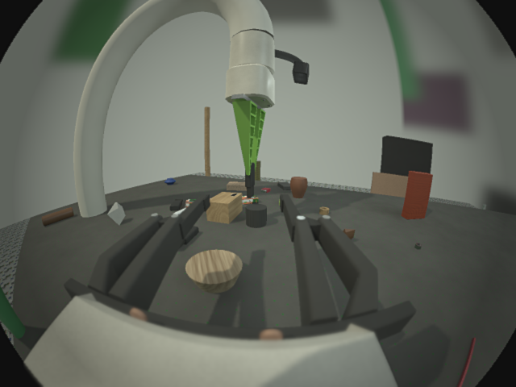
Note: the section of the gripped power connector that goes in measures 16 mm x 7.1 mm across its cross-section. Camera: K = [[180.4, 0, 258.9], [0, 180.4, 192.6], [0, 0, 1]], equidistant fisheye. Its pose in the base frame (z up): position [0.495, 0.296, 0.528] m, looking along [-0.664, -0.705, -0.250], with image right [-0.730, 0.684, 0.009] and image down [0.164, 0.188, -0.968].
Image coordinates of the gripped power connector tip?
[250, 196]

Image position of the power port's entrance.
[234, 194]

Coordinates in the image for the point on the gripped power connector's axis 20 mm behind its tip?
[250, 183]

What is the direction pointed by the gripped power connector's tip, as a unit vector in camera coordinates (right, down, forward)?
[-0.01, 0.97, 0.25]

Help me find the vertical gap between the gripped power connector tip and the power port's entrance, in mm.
6.1

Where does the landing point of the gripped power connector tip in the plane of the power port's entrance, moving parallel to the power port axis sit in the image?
[250, 200]

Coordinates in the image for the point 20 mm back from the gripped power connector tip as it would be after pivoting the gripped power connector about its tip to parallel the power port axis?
[250, 183]

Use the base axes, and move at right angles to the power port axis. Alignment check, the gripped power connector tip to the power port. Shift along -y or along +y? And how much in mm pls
Hard to tell from this view: somewhere between 53.0 mm -y and 41.0 mm -y. I'd look again from closer, or from another side.

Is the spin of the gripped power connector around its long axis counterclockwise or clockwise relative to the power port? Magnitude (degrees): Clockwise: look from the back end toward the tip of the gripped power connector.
Unclear from this view: probably between 27° clockwise and 17° counterclockwise. A closer look or another angle would help.

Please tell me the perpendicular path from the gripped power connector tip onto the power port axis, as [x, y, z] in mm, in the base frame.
[-1.8, -44.1, 0.0]

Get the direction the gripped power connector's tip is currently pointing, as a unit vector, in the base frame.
[0.00, 0.00, -1.00]

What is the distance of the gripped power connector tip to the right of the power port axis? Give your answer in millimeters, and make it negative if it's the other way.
25.3

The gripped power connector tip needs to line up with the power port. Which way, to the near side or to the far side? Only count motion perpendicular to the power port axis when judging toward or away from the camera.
far side
